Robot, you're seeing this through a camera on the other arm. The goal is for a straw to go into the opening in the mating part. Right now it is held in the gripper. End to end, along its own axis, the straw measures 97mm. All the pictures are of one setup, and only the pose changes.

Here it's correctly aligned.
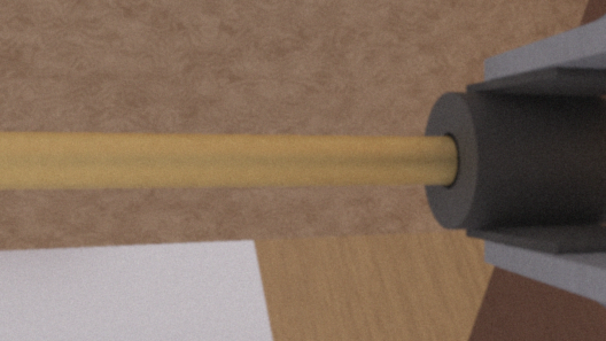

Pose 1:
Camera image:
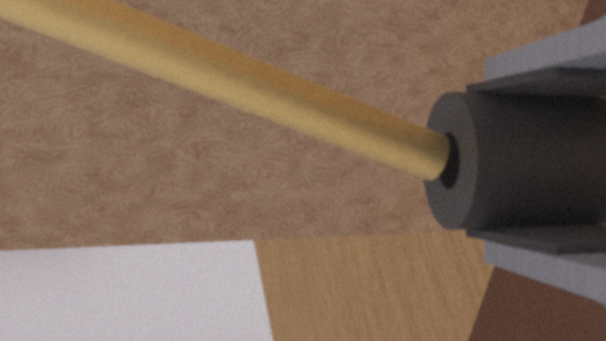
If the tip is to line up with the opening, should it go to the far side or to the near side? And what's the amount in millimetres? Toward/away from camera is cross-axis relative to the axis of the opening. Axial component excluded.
1.4 mm to the near side
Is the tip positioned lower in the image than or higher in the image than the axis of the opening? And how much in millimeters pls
0.4 mm higher
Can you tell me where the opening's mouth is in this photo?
(448, 160)
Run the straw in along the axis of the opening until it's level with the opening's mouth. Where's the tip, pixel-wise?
(444, 158)
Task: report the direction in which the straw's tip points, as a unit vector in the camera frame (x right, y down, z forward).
[0.78, 0.33, 0.53]

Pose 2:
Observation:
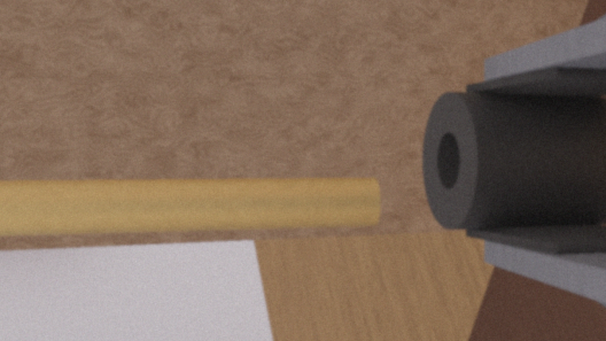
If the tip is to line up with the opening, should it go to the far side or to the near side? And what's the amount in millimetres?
2.9 mm to the near side
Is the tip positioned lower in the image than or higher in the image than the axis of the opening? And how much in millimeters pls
5.7 mm lower
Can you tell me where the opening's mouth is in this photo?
(448, 160)
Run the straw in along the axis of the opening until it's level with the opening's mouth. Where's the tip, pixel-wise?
(440, 200)
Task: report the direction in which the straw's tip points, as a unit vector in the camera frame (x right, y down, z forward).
[0.92, 0.00, 0.40]

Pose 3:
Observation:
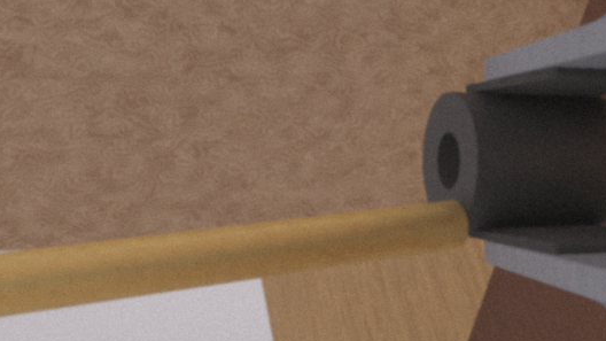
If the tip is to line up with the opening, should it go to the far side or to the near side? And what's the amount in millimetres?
3.6 mm to the far side
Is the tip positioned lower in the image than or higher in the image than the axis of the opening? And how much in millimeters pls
9.0 mm lower
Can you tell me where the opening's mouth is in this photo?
(448, 160)
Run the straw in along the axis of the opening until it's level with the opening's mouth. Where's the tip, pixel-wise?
(459, 224)
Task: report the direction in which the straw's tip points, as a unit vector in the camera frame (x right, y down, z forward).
[0.78, -0.07, 0.62]

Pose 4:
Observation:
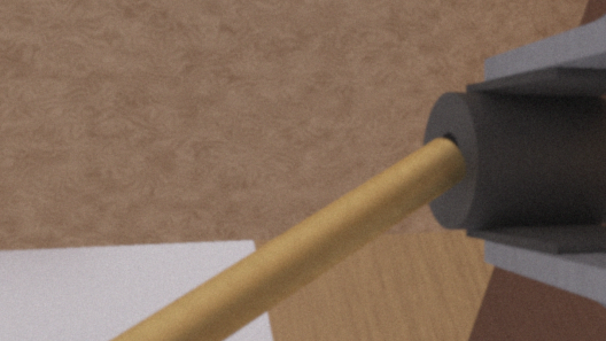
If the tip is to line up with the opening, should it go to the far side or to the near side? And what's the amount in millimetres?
4.2 mm to the far side
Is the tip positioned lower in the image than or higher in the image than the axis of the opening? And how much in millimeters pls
0.0 mm
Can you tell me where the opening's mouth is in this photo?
(448, 160)
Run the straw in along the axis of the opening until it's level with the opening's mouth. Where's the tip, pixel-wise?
(460, 160)
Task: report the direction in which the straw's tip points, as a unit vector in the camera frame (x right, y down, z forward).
[0.59, -0.42, 0.68]

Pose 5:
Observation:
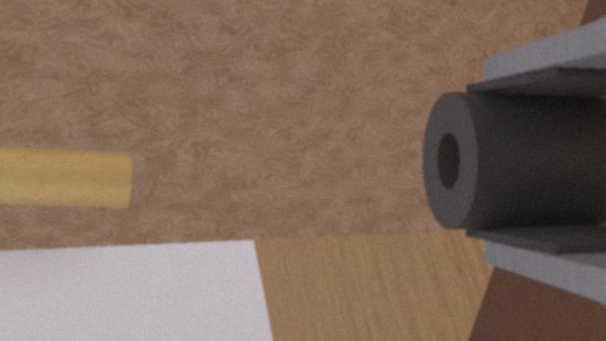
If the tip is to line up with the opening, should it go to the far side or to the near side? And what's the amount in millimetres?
2.5 mm to the near side
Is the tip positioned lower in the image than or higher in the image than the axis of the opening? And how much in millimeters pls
2.4 mm lower
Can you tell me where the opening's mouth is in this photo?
(448, 160)
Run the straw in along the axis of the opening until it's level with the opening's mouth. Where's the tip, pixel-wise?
(441, 177)
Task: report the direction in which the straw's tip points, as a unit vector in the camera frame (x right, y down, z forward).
[0.87, 0.05, 0.49]

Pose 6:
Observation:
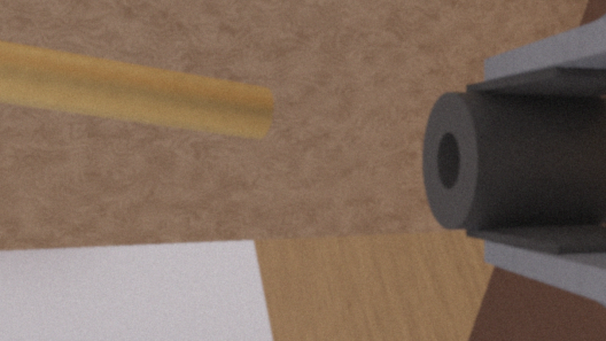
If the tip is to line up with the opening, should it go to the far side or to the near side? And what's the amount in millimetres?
1.8 mm to the far side
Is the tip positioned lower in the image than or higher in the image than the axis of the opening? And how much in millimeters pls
6.1 mm higher
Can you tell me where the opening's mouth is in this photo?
(448, 160)
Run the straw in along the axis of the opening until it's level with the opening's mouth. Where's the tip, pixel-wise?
(453, 117)
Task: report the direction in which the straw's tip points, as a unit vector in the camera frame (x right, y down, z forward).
[0.78, 0.12, 0.61]

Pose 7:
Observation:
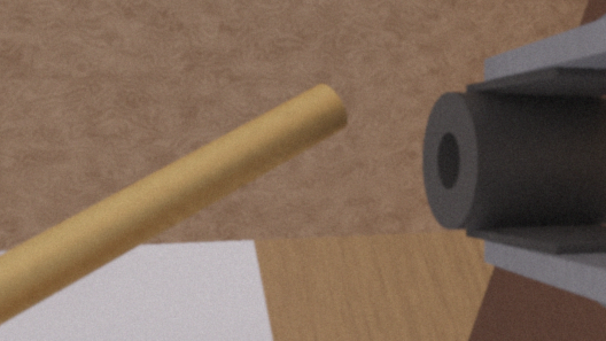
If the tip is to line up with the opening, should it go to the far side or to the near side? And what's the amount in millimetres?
0.0 mm
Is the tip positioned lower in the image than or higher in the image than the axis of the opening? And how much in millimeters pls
7.3 mm higher
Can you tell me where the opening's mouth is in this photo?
(448, 160)
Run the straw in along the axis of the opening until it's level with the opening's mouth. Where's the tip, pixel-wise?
(448, 109)
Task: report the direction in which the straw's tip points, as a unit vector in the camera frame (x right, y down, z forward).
[0.69, -0.47, 0.54]
